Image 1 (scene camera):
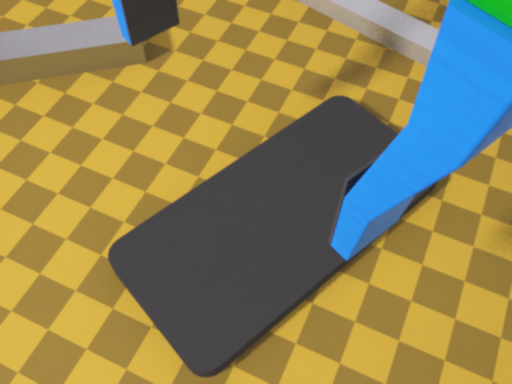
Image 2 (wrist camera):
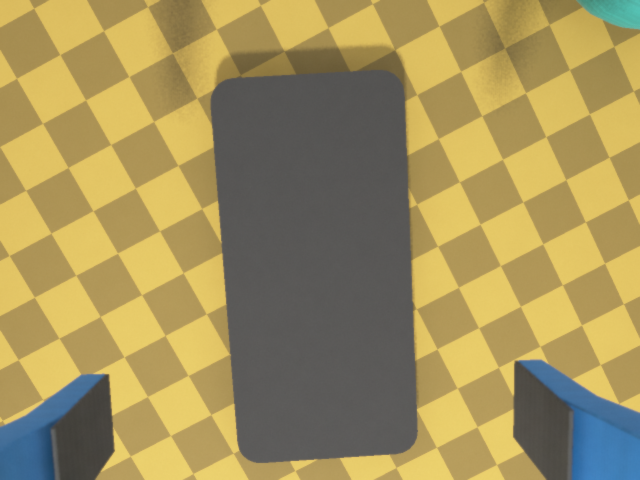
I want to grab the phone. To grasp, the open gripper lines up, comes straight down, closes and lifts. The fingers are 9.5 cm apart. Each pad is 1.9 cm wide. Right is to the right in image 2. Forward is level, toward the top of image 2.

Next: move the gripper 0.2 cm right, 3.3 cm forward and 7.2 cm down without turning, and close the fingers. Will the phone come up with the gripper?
Yes.

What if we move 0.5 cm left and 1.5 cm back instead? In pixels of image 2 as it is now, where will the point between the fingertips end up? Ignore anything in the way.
(294, 467)

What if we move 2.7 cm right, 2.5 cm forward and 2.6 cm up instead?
(458, 334)

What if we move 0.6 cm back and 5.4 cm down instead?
(312, 357)

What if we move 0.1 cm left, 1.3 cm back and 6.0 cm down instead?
(309, 370)
